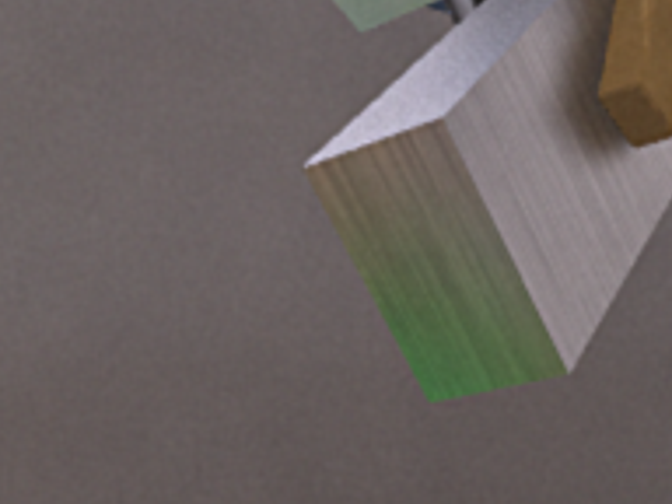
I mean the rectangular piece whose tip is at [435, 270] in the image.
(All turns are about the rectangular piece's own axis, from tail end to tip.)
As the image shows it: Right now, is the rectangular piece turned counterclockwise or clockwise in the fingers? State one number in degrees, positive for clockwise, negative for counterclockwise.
0
